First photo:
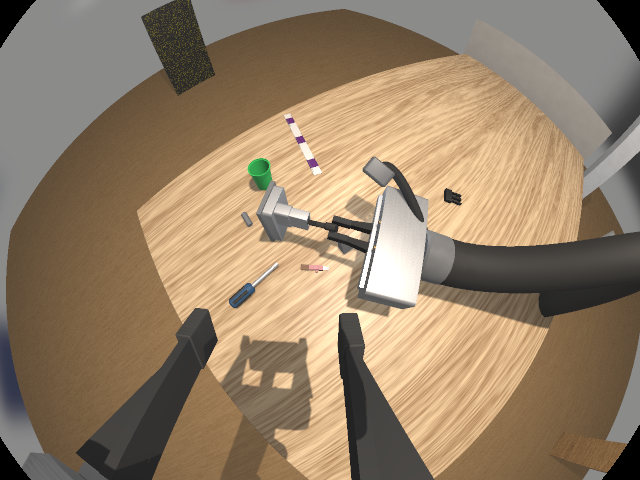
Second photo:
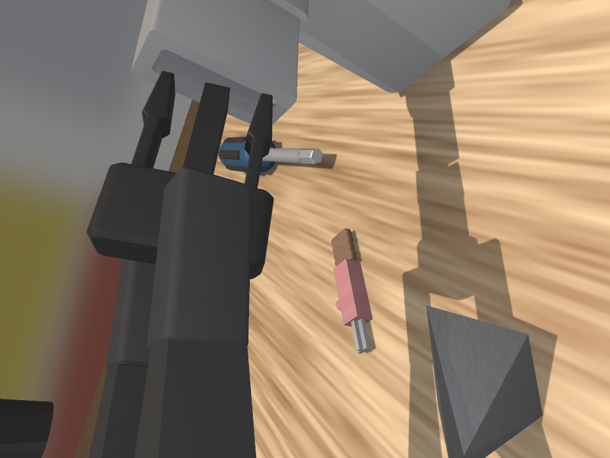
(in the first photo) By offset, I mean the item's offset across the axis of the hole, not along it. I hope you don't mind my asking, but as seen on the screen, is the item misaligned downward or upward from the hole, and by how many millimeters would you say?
Downward, 1.0 mm

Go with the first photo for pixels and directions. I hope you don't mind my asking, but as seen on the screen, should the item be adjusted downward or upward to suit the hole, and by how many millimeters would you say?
Upward, 1.0 mm

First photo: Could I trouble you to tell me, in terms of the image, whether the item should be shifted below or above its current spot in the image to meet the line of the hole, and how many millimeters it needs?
Above, 1.0 mm

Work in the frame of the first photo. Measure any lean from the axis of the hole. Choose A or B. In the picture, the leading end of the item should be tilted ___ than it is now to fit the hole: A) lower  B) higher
B

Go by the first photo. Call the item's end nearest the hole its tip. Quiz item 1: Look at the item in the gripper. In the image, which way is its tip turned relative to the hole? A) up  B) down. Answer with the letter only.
B

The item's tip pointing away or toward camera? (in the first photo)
away

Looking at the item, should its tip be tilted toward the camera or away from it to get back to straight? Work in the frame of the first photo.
toward
